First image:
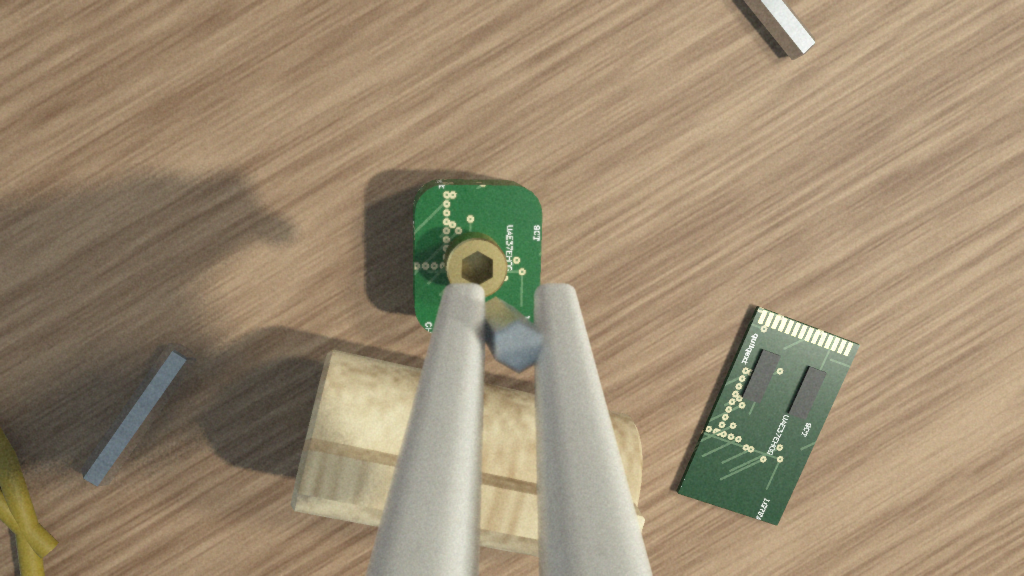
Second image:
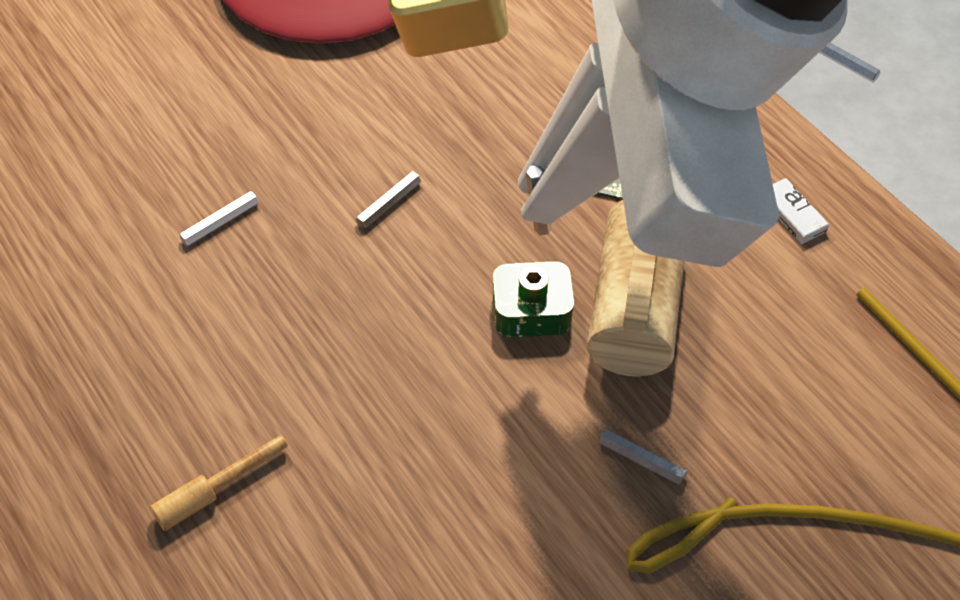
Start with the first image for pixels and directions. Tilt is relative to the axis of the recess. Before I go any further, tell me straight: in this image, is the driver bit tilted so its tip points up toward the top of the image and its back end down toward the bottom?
No
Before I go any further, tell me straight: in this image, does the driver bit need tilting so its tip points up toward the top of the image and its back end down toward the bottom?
Yes
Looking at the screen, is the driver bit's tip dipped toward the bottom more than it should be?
Yes
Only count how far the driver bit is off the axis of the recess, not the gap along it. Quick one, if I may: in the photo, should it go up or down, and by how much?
Up, 3 mm
